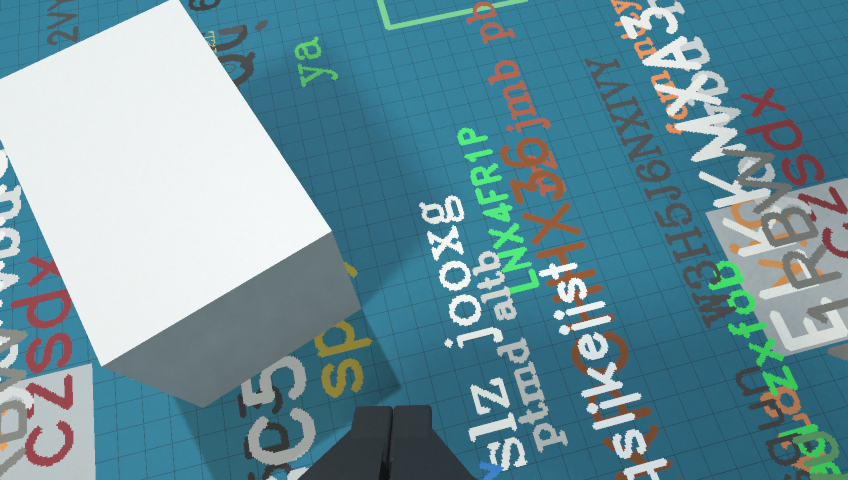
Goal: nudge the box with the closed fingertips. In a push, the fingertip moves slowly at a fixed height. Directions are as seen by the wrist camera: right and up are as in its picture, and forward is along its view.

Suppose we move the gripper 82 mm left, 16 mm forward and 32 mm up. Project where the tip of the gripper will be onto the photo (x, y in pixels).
[102, 285]

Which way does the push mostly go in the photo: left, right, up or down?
left

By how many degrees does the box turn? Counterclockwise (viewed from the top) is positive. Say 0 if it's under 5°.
-26

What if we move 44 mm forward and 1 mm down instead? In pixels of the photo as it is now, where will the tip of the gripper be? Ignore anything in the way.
[400, 381]

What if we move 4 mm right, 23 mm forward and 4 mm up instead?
[411, 382]
